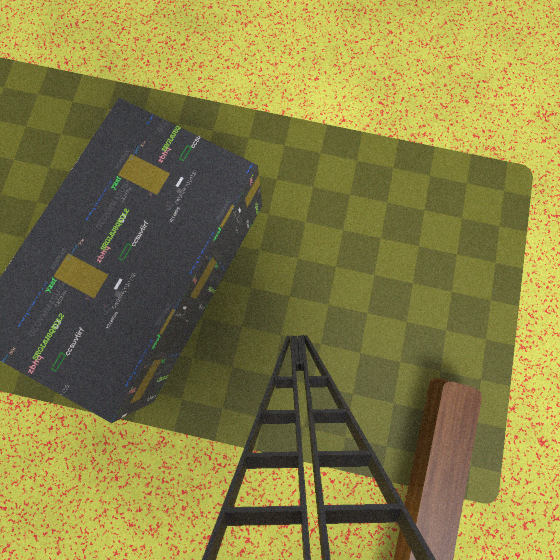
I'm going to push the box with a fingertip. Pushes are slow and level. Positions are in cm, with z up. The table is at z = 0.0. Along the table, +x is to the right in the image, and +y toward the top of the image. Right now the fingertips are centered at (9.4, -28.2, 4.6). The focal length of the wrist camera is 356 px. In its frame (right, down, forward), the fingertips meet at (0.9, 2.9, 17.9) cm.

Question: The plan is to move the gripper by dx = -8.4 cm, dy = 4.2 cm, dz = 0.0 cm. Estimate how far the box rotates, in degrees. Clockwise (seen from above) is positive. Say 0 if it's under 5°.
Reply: 0

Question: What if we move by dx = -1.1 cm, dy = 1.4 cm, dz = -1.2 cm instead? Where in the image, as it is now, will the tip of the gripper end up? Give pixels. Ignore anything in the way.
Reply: (275, 312)

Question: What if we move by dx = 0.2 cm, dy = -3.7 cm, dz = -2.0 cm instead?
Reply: (299, 409)

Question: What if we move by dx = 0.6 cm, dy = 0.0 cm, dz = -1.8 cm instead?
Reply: (307, 338)

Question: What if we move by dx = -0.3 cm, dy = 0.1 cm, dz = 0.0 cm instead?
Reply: (290, 337)

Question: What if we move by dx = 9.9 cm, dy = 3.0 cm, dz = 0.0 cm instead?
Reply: (487, 280)

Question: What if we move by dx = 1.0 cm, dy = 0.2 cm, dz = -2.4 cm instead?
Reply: (311, 335)

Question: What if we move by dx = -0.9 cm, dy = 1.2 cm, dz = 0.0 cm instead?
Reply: (279, 314)
